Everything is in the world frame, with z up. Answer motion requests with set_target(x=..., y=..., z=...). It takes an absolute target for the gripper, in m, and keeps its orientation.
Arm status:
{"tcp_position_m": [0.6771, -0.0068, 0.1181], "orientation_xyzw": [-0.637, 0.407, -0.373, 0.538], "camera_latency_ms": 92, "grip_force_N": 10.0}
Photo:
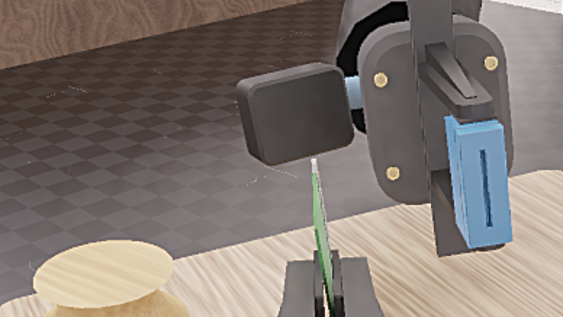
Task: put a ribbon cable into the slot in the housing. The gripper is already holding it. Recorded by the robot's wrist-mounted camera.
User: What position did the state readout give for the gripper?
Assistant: [0.6771, -0.0068, 0.1181]
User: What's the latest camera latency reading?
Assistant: 92 ms
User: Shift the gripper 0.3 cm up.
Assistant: set_target(x=0.6771, y=-0.0068, z=0.1211)
